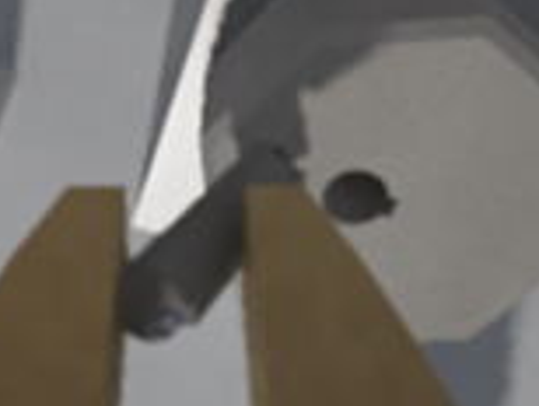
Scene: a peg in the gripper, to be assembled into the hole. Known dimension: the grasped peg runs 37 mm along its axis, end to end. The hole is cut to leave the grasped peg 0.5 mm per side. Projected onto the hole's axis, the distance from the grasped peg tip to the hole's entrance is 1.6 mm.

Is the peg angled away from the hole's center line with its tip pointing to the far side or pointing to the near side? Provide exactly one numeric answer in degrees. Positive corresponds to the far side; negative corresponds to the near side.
+15
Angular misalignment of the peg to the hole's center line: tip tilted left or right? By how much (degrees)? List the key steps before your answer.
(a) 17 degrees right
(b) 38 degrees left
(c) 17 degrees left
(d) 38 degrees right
Tip at (268, 170)
30 mm back along its center line: (175, 270)
If it were straight, that would be at (277, 337)
The difference has a component of 90.3 px left
At about 10.2 px/mm, that's 90.3 / 10.2 = 8.9 mm
Its rear end leans asin(8.9 / 30) = 17° that way, so its tip points right
=> a
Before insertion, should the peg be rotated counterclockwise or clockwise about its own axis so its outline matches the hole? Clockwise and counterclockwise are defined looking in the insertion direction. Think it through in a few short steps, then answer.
Across its tip, its midline runs from (235, 164) to (301, 176)
Matched to the hole, that would run from (237, 155) to (299, 185)
So it's rolled about 16° counterclockwise
=> clockwise
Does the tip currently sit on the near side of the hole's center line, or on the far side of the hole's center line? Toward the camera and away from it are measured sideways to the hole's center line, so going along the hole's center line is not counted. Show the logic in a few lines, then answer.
Tip at (268, 170), hole at (355, 198)
Gap along the axis ≈ 1.6 mm
Pushed straight in, it lands at (267, 163)
Its miss has a component of 44.7 px to the near side
Scale that way ≈ 6.42 px/mm
Offset = 44.7 / 6.42 = 7.0 mm
=> near side
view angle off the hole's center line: 35 degrees
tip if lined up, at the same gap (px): (356, 205)
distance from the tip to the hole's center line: 12.7 mm
